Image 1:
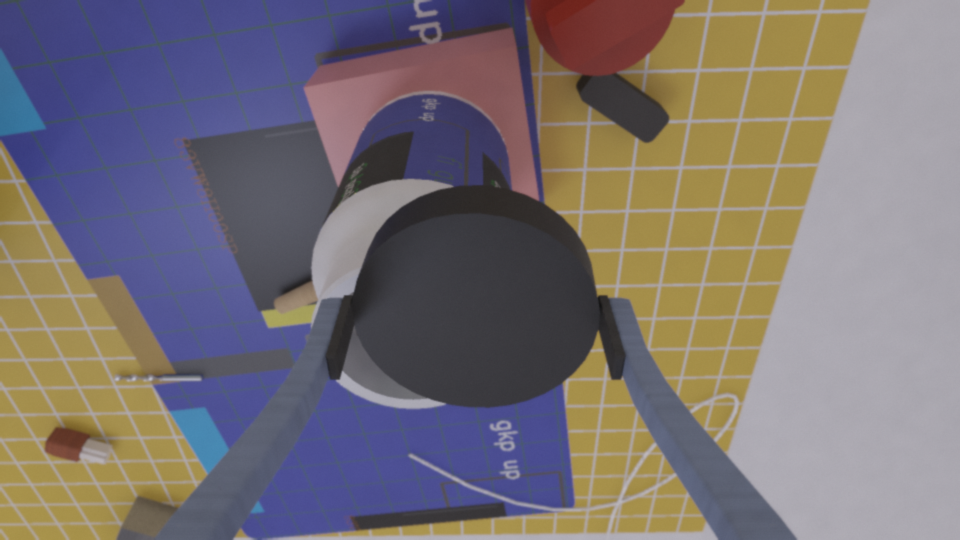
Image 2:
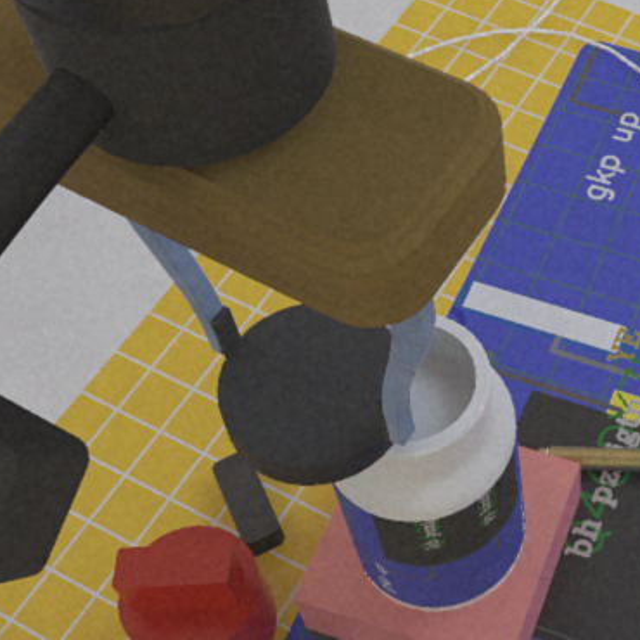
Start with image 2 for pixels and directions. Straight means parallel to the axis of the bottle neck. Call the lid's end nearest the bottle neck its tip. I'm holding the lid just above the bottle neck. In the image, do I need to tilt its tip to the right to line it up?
Yes
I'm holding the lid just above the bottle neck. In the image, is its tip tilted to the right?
No
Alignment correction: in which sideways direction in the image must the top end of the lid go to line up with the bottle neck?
Left
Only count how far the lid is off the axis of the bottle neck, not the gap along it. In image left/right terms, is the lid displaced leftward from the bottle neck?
Yes
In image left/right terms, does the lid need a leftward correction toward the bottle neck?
No
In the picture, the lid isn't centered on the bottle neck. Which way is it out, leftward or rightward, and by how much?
Leftward, 28 mm
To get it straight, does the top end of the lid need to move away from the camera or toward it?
Away
